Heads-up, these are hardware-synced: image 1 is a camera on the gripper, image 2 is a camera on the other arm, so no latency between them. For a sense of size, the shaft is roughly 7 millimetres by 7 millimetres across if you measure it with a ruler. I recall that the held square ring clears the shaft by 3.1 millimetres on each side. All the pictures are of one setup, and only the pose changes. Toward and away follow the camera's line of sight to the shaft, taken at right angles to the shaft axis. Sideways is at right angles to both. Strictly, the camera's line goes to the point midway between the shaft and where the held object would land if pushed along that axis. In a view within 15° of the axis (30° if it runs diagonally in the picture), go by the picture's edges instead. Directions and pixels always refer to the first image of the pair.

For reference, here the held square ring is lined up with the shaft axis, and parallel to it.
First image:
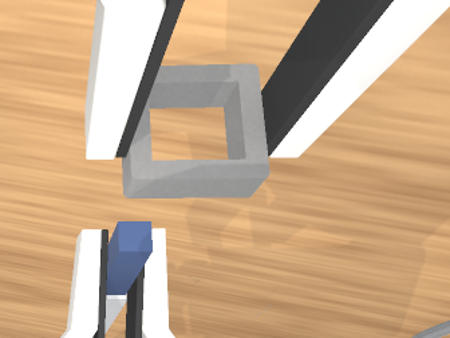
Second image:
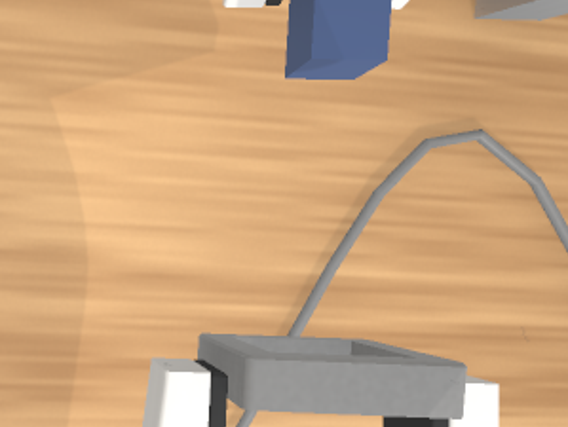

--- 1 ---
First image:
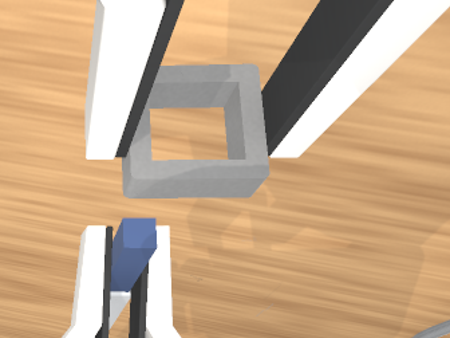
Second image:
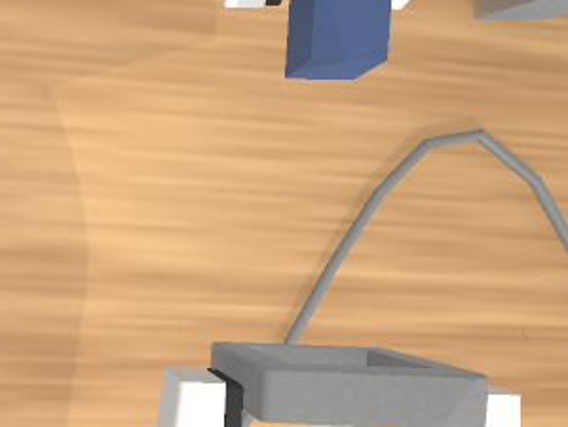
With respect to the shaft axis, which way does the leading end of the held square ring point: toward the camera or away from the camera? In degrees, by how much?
0.0 deg

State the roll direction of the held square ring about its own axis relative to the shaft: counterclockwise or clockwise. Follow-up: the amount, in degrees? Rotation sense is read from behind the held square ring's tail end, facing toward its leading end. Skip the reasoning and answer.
0.0 deg

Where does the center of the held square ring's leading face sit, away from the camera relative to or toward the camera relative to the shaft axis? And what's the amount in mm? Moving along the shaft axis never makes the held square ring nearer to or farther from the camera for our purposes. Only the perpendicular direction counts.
Toward, 2 mm

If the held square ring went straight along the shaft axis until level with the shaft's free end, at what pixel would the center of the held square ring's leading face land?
(134, 238)

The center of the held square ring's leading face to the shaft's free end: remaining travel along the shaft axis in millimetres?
28 mm

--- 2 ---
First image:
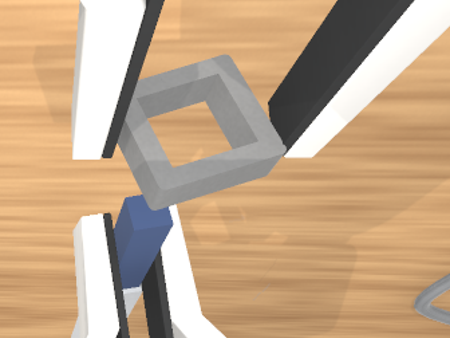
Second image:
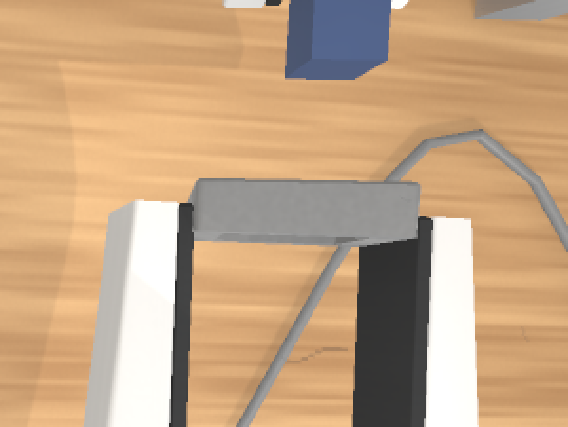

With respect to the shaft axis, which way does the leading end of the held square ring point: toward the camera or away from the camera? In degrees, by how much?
Away, 0.1 deg

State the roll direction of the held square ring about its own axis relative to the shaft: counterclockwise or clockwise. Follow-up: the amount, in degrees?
Counterclockwise, 9.6 deg

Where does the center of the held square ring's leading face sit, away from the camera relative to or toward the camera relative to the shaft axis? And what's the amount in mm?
Away, 4 mm

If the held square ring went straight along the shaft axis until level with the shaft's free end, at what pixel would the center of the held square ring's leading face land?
(160, 194)

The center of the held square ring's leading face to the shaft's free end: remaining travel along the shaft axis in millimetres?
12 mm

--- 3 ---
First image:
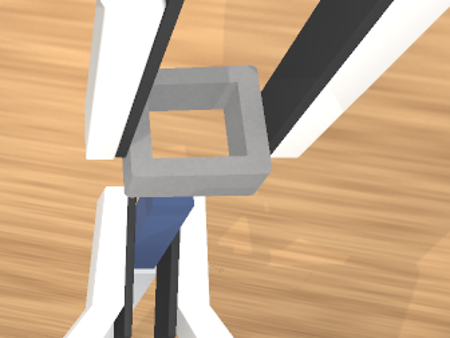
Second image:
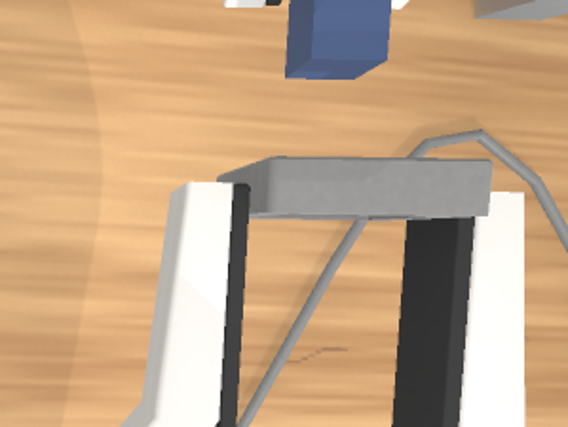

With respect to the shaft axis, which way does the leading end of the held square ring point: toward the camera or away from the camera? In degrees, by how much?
Toward, 1.5 deg

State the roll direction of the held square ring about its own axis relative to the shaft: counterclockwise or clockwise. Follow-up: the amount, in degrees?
0.0 deg

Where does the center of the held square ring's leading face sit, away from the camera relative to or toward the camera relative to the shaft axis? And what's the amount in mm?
0 mm

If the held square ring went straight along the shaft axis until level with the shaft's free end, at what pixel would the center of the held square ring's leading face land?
(164, 183)

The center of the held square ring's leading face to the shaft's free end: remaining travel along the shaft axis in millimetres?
9 mm

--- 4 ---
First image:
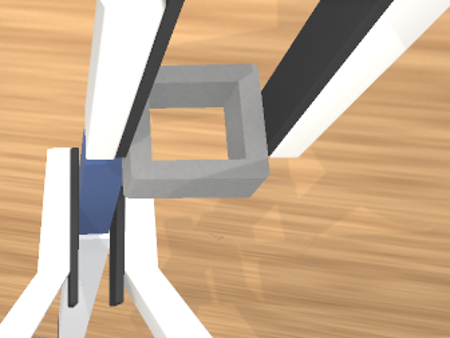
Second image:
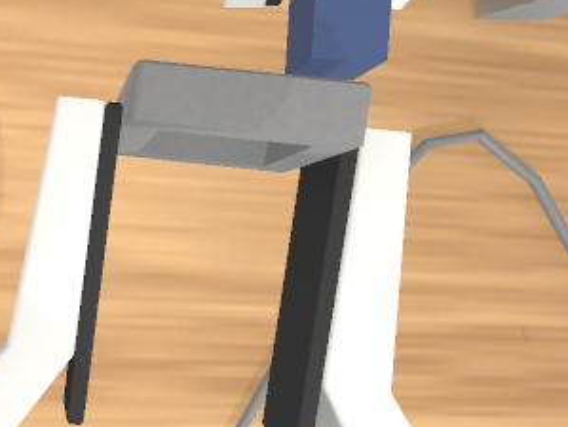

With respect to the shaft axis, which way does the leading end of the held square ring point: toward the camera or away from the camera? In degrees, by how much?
Toward, 1.8 deg

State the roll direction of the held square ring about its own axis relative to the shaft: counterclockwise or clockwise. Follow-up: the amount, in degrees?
0.0 deg

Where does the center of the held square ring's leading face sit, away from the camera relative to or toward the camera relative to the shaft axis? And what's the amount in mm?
0 mm

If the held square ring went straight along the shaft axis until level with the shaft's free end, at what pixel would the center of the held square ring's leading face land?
(176, 159)

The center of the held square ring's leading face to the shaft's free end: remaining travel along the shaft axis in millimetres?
4 mm
